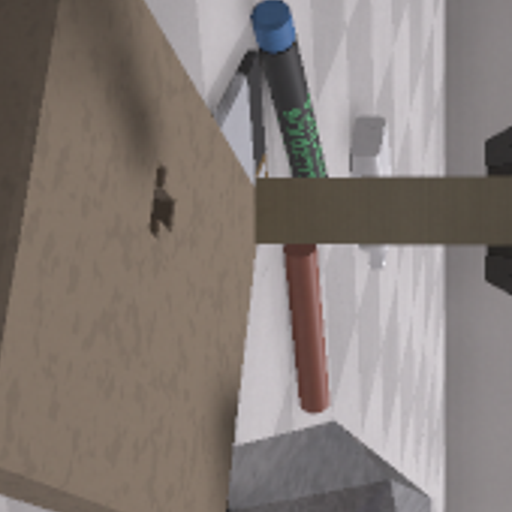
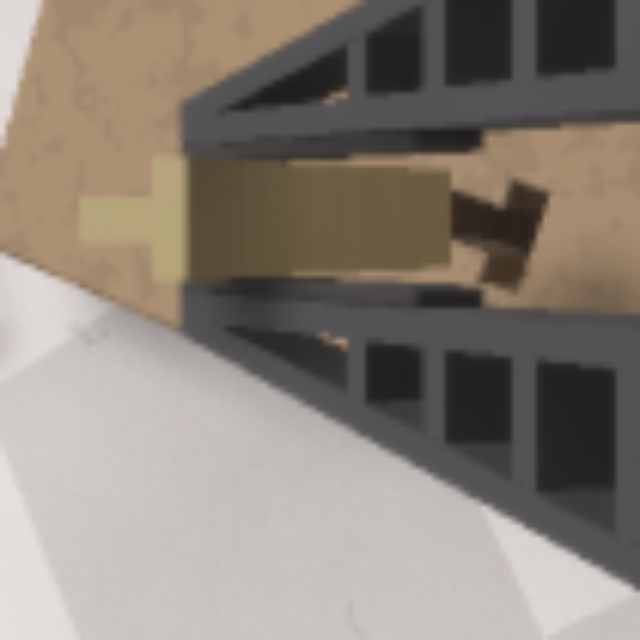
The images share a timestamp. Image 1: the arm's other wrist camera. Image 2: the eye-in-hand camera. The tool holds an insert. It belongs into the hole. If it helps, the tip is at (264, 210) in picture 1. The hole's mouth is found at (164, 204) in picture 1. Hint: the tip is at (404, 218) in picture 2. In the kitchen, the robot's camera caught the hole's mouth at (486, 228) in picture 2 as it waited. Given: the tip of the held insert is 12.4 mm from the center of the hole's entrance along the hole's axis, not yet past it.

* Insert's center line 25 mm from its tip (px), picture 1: (470, 210)
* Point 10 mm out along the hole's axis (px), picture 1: (244, 208)
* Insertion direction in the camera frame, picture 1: [-0.98, -0.05, 0.20]
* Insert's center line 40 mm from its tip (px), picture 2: (168, 218)
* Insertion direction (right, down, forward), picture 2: [0.69, 0.05, 0.72]
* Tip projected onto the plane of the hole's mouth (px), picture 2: (479, 225)
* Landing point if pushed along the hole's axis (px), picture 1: (165, 206)
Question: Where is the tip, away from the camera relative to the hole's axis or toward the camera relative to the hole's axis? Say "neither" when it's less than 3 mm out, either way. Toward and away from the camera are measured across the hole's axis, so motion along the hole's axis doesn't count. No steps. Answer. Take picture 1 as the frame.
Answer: neither
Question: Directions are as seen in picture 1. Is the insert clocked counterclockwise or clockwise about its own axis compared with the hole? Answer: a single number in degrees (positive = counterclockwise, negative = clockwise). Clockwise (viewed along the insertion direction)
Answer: +18
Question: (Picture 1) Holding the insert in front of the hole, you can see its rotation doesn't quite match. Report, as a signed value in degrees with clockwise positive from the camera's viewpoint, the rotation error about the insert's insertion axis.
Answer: -18 degrees
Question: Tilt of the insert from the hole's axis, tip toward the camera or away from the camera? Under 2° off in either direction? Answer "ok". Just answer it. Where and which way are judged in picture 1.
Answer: Away
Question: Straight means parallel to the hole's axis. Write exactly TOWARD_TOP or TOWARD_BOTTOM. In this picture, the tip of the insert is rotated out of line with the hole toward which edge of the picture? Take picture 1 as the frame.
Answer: TOWARD_BOTTOM
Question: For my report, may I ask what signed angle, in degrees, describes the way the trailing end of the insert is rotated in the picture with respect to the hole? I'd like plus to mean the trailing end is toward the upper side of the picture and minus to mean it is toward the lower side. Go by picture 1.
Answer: +3°
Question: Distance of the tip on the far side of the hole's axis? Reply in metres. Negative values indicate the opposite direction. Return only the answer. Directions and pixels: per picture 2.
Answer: +0.001
